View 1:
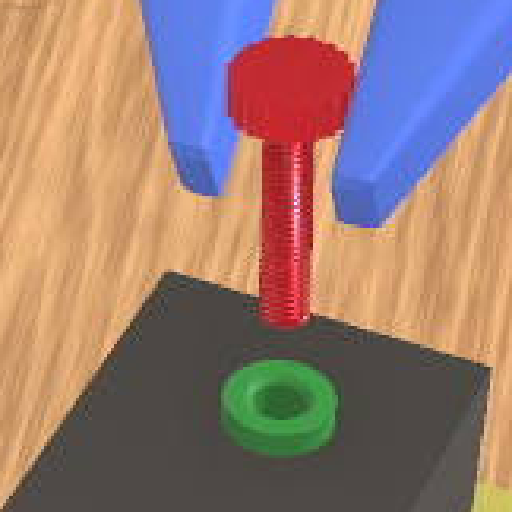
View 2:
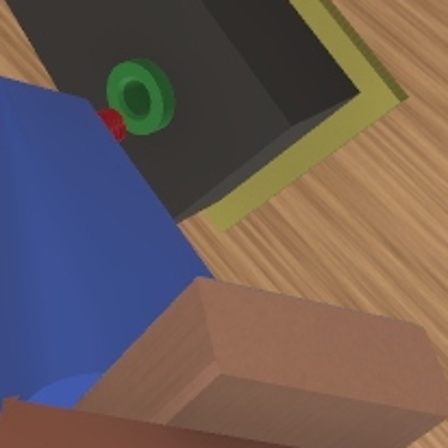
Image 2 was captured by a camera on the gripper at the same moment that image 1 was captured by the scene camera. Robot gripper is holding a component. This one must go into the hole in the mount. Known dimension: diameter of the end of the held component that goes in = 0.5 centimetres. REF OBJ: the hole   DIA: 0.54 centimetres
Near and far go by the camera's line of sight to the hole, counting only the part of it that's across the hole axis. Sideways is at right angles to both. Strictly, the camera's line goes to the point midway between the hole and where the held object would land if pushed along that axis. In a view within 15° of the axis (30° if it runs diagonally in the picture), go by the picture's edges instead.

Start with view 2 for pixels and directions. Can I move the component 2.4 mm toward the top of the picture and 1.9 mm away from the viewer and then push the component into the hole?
No. Swing the component's rear end 2.6° away from the viewer, pivoting on its tip. Then make that move, and push it straight in.
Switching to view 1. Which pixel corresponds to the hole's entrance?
(279, 397)
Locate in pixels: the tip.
(284, 313)
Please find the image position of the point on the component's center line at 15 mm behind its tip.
(287, 190)
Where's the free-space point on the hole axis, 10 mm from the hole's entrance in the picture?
(286, 319)
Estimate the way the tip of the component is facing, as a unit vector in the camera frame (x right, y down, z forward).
[0.07, 0.77, 0.64]
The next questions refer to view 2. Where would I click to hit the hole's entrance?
(134, 98)
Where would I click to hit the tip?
(113, 124)
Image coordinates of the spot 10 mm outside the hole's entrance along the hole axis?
(89, 114)
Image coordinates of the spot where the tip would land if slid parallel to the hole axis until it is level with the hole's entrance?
(148, 110)
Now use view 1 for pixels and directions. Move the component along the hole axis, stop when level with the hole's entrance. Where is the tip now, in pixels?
(279, 376)
